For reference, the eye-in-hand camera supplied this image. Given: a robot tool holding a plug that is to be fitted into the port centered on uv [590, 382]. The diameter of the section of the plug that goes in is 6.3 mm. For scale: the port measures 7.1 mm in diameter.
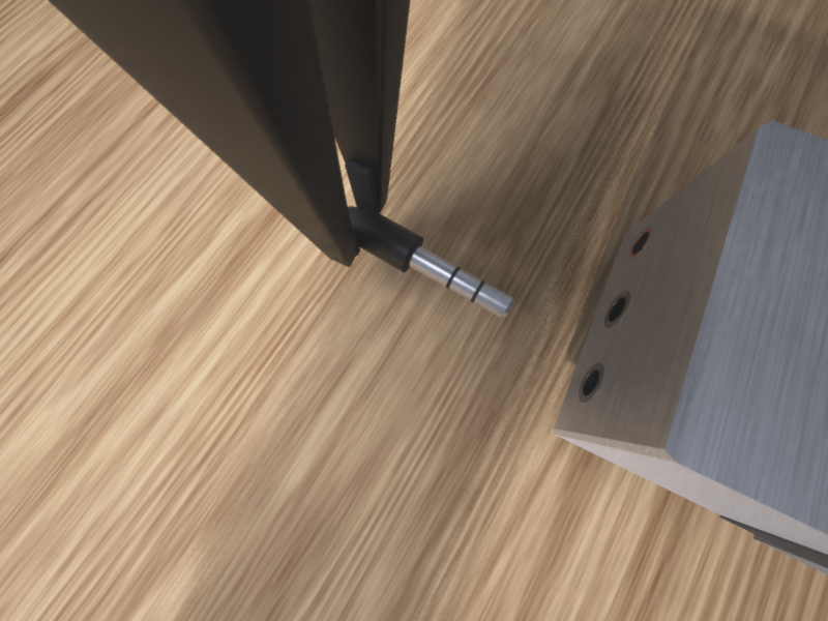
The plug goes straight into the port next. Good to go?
Not yet. Tilt the plug's tail end 5° down in the image and 4° closer to the camera, pivoting on its tip. Move the plug 0.0082 m down in the image and 0.0029 m closer to the camera. Then guide it straight in.

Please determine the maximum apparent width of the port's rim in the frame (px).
29 px

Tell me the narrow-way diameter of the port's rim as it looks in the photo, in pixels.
12 px

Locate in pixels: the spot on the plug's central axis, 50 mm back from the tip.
[353, 221]

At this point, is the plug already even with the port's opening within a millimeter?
No

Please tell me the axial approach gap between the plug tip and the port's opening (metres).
0.0250 m

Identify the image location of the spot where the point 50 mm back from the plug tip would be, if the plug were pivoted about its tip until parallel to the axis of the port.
[341, 233]

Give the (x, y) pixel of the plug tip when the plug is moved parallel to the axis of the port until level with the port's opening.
[601, 351]

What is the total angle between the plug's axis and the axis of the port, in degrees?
7°
